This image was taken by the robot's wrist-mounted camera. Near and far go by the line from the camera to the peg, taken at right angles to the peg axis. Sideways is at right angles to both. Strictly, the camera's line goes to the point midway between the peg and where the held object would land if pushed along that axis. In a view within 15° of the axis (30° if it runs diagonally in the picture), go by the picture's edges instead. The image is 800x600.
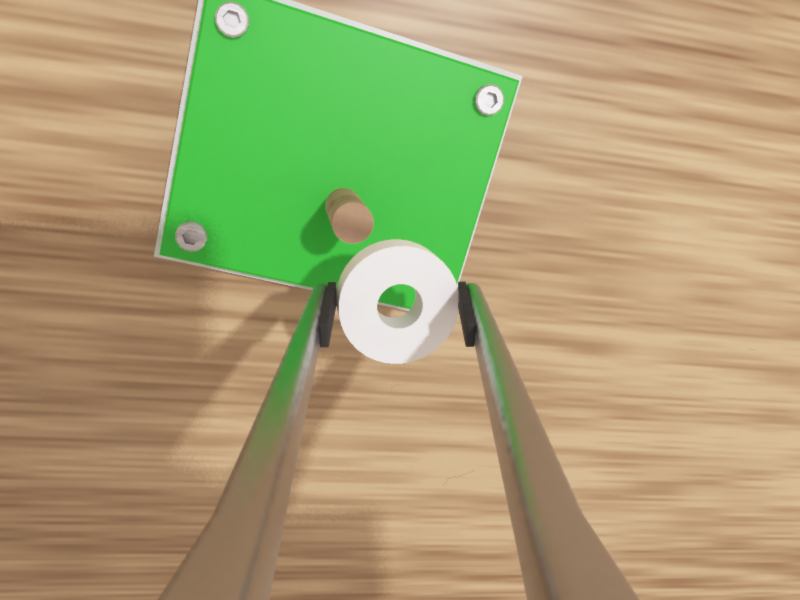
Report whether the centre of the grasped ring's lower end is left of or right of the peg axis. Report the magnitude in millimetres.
0 mm
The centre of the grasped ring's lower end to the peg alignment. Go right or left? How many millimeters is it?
0 mm
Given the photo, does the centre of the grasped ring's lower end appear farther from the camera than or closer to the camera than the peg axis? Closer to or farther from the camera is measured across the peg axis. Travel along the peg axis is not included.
farther
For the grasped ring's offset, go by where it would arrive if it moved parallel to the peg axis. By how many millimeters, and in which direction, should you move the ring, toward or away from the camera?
14 mm toward the camera
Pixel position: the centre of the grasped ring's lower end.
(393, 296)
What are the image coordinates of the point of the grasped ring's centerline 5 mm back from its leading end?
(398, 304)
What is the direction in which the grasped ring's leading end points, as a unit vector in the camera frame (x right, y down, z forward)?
[-0.17, -0.28, 0.95]
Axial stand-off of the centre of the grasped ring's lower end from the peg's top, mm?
Unclear when looking along the axis: roughly 0 to 11 mm. A look from the side would settle it.
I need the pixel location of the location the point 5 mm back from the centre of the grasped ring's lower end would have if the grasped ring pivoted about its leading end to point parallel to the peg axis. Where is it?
(398, 305)
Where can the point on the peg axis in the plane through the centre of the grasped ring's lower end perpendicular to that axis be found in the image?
(355, 228)
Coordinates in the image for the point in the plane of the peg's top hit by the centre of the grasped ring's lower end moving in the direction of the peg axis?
(389, 289)
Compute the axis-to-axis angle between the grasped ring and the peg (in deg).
1
